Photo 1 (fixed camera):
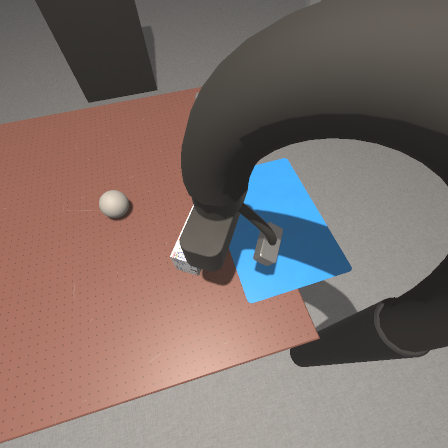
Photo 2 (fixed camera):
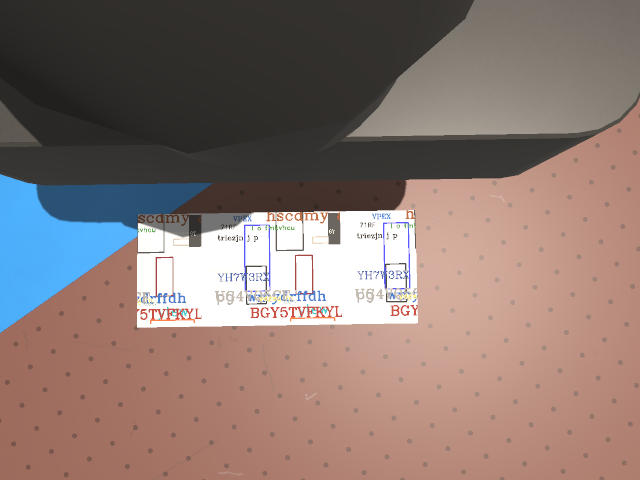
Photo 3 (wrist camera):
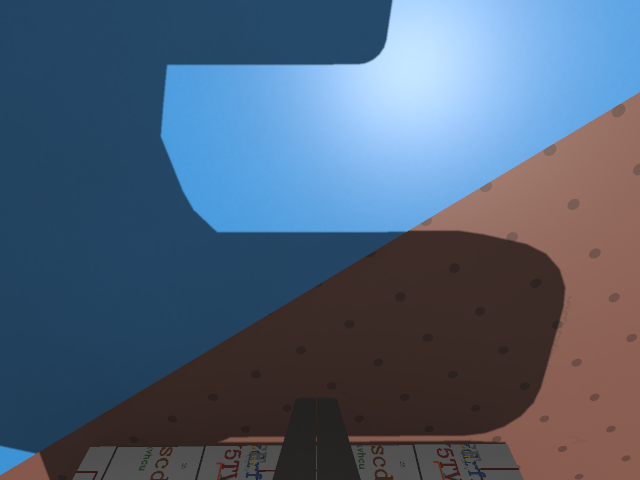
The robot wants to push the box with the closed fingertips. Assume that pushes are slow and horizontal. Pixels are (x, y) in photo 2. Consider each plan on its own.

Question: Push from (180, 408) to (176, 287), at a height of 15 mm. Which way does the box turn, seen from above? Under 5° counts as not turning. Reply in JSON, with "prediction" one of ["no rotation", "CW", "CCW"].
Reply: {"prediction": "CW"}

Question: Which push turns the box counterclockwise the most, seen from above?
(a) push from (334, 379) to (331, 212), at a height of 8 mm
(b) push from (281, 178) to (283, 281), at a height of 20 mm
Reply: (a)

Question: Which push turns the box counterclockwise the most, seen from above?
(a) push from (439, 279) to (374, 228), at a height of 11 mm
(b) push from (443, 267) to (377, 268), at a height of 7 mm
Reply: (a)

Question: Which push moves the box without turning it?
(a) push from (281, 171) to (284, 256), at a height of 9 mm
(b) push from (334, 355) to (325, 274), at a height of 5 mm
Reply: (a)
